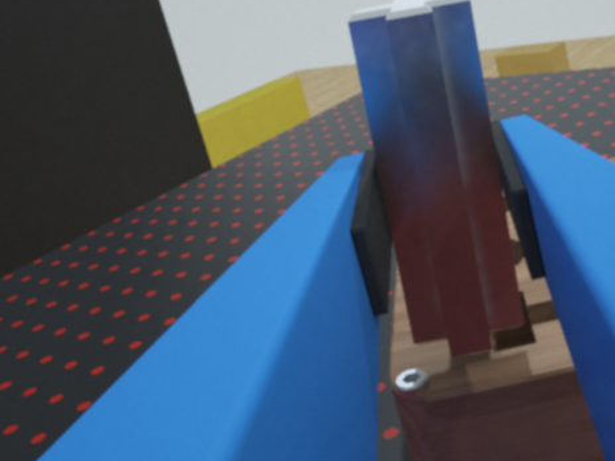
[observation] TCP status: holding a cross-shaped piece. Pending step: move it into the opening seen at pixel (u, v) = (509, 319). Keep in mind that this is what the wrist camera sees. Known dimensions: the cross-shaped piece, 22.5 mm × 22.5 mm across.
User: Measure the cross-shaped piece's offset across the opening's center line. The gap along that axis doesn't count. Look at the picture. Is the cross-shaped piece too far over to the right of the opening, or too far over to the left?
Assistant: left

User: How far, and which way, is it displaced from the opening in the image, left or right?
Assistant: 8.8 mm left

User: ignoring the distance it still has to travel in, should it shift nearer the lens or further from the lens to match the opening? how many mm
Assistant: further from the lens, 11.0 mm

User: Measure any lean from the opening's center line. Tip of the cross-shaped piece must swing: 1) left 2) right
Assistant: 2

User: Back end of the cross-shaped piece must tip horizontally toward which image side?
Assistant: Left
